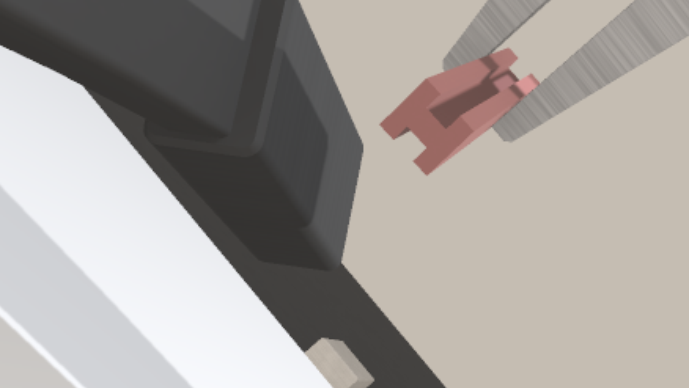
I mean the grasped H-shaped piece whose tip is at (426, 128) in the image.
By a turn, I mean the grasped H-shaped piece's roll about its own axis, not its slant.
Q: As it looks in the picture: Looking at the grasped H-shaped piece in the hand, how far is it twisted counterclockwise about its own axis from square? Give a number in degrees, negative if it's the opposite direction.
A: +2

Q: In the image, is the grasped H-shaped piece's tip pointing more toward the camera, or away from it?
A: Toward

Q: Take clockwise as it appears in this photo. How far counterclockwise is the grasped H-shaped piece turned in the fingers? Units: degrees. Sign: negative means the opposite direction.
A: +2

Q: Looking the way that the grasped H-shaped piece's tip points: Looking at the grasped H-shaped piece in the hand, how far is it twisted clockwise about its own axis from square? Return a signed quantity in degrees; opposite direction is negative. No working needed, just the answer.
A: +2
